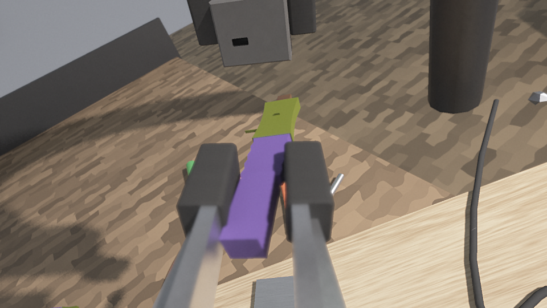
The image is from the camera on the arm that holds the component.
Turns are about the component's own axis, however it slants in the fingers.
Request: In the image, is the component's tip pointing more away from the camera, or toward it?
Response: Away
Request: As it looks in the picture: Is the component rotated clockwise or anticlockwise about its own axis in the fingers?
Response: Anticlockwise
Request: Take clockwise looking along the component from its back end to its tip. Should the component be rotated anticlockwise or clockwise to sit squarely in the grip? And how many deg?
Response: 13° clockwise
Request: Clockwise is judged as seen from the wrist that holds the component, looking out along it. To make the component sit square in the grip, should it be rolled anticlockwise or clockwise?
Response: Clockwise
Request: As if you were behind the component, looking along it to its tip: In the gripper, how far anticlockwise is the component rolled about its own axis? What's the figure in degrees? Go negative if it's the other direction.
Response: +13
